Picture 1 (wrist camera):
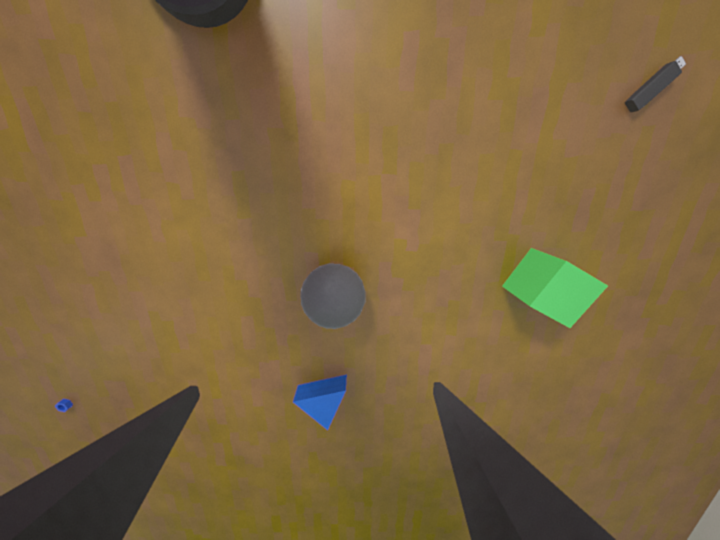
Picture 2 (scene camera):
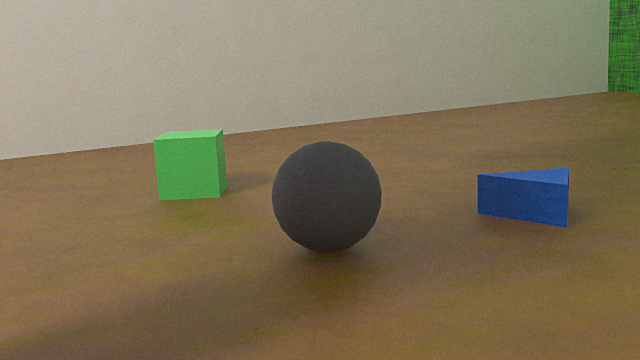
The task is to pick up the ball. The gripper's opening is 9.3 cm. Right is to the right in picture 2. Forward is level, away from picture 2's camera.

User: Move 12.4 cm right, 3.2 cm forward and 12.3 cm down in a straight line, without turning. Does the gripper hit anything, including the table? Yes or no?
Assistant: No
